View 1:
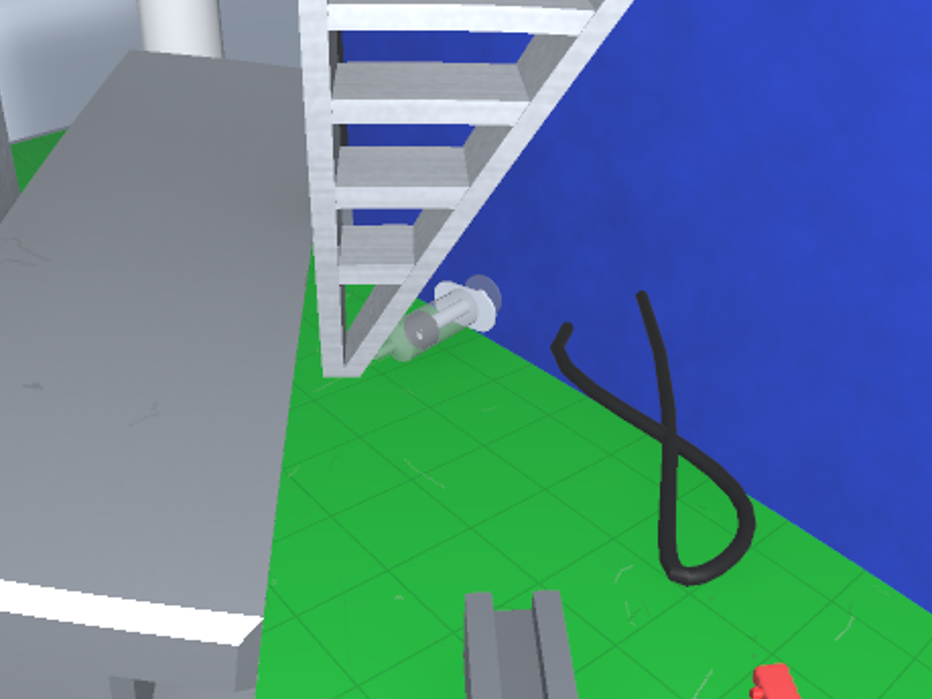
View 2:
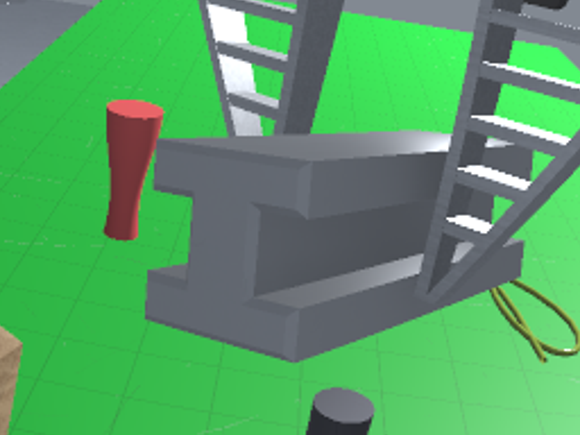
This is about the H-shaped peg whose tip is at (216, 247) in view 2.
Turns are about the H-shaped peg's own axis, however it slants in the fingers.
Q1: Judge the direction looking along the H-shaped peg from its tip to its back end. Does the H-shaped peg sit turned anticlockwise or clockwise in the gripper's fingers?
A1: Anticlockwise

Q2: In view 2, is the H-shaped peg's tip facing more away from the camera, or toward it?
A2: Toward

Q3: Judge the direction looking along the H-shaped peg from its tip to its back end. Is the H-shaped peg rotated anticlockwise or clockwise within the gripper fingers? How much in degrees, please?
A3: Anticlockwise, 10.2°

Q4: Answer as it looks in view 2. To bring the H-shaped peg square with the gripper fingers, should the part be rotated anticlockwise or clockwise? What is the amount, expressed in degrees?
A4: Clockwise, 10.2°

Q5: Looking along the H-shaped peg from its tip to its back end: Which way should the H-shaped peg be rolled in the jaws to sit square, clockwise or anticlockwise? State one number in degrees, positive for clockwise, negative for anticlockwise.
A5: 10.2
